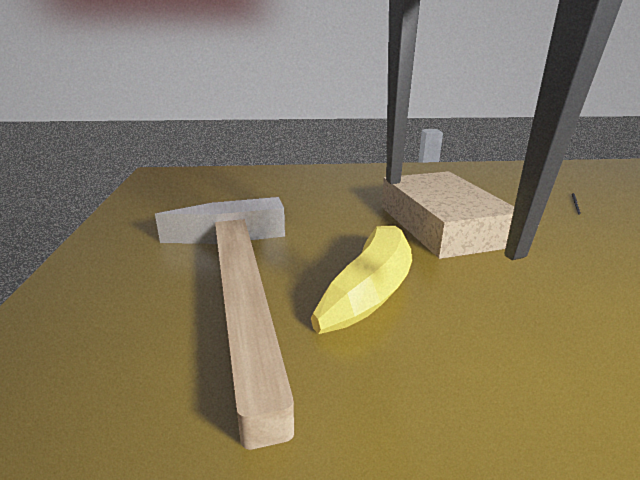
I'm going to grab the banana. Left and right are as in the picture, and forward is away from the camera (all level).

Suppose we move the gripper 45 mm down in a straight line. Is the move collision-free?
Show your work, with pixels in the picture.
Path of the gripper's tip: (442, 212) to (431, 284)
Height above the table: 71 mm to 25 mm
After 41 mm, a finger hits the banana at (386, 241).
Answer: No
